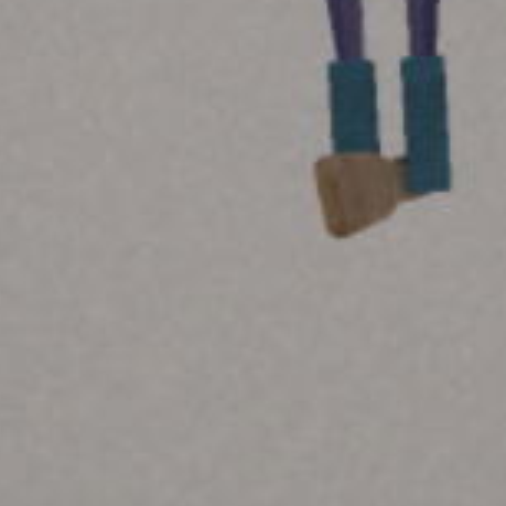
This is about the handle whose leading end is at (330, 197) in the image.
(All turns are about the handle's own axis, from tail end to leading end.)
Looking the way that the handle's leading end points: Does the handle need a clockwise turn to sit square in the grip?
no
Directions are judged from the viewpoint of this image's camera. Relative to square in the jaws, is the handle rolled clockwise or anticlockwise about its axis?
anticlockwise
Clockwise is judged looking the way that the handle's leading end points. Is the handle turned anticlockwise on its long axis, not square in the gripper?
no
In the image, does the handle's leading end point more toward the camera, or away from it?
toward
